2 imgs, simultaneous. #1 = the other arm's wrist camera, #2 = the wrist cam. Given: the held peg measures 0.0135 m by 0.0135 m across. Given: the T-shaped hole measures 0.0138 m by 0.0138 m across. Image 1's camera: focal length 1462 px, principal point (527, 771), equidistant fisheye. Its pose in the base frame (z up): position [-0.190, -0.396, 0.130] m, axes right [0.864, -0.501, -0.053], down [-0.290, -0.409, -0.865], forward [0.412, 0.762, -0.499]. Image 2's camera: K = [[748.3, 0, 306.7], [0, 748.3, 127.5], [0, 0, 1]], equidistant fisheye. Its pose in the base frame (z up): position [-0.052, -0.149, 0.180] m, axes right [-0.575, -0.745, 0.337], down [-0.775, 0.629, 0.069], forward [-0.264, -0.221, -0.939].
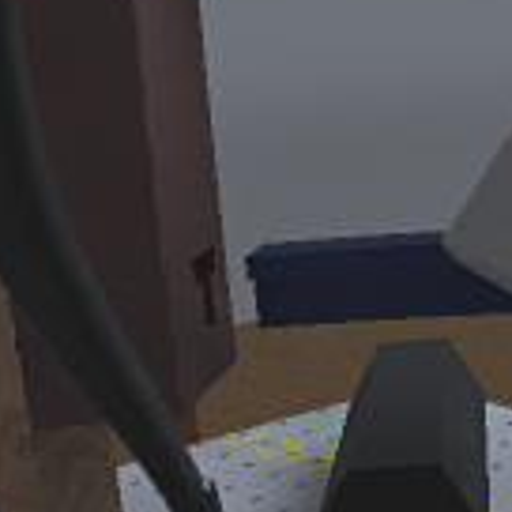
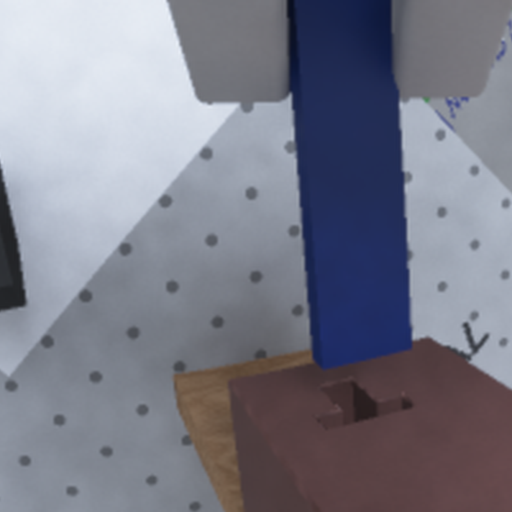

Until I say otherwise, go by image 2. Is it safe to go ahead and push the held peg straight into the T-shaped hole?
Yes. It's lined up and straight, so slide it straight in.
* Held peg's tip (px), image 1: (257, 288)
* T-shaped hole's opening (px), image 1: (207, 292)
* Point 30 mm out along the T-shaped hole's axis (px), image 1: (377, 279)
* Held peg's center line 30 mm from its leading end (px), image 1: (430, 276)
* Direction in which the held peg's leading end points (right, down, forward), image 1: [-1.00, 0.02, 0.07]
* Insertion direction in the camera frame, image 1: [-1.00, 0.02, 0.07]
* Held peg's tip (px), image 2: (349, 343)
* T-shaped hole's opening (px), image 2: (353, 398)
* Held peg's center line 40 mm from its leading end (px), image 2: (330, 66)
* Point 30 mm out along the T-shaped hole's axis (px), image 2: (340, 203)
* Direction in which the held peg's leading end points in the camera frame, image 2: [0.08, 0.99, 0.10]
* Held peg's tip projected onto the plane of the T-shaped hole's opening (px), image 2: (353, 398)
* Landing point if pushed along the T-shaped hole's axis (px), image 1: (207, 292)

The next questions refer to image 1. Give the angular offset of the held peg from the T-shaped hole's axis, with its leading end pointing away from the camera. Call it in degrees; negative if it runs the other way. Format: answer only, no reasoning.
0
